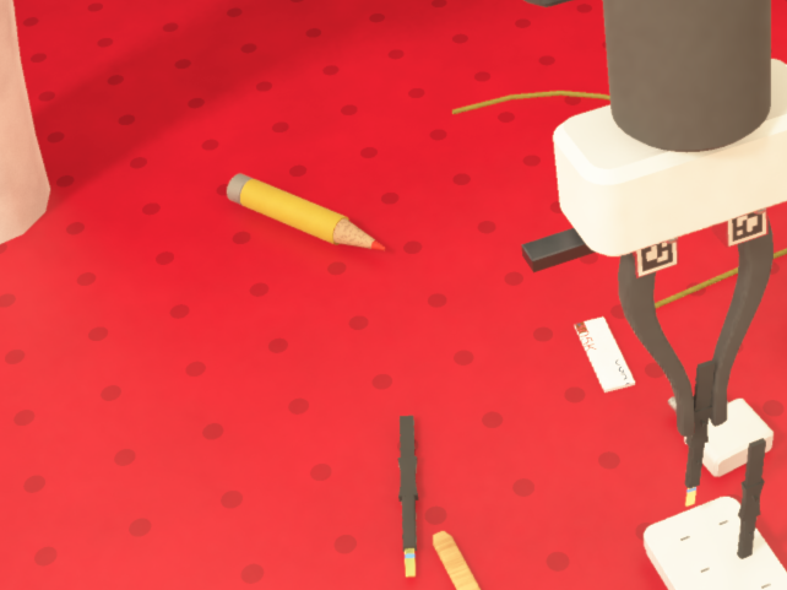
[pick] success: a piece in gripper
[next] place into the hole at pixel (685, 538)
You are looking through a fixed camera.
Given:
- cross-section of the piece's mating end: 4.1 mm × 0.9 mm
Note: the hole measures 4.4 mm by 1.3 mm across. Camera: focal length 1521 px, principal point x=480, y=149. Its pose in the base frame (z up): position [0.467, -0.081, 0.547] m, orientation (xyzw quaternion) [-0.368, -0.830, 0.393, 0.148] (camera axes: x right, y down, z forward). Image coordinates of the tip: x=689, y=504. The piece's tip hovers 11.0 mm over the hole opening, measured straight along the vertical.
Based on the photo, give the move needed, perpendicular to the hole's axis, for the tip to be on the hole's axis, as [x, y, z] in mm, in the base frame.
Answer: [8.3, 4.5, 0.0]
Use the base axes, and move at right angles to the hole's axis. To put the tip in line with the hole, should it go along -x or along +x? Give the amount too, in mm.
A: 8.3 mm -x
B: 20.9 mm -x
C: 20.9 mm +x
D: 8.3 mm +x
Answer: D
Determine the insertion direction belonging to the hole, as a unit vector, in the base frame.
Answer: [0.00, 0.00, -1.00]
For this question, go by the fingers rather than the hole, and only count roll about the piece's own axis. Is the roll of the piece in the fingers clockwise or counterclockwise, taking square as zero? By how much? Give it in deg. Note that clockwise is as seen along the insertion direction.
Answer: Unclear from this view: probably between 14° clockwise and 21° counterclockwise. A closer look or another angle would help.
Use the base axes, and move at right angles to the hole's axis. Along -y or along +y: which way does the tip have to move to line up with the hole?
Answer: +y
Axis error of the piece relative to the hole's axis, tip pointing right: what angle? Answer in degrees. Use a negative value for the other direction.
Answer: -1
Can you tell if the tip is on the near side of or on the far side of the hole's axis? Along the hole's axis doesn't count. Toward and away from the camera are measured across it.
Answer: Far side
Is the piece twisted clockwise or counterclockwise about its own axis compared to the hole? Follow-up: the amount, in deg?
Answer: Unclear from this view: probably between 7° clockwise and 27° counterclockwise. I'd look again from closer, or from another side.
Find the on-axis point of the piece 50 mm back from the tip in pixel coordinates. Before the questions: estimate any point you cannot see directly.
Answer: x=699, y=425
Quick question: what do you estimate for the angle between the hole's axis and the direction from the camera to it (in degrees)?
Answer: 35°
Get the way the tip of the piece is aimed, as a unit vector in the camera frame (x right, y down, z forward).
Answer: [0.02, 0.77, 0.64]
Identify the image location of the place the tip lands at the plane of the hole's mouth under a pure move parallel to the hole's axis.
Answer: x=688, y=519
